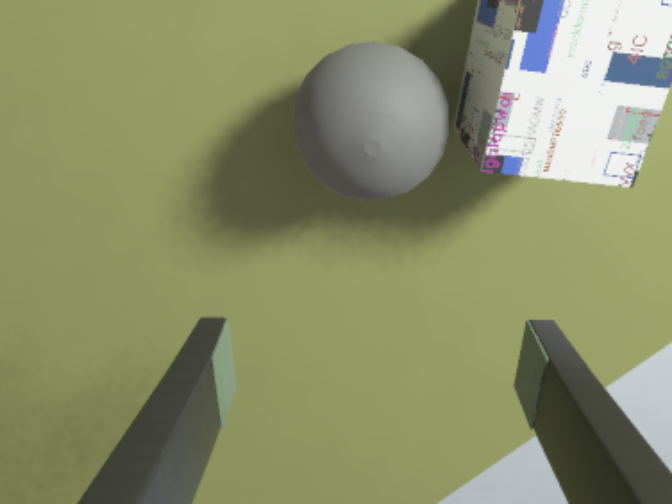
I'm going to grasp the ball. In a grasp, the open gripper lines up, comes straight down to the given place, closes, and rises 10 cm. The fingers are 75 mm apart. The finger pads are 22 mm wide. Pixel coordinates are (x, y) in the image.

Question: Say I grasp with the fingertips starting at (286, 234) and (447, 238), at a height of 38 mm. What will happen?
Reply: The fingers miss it, and close on air.
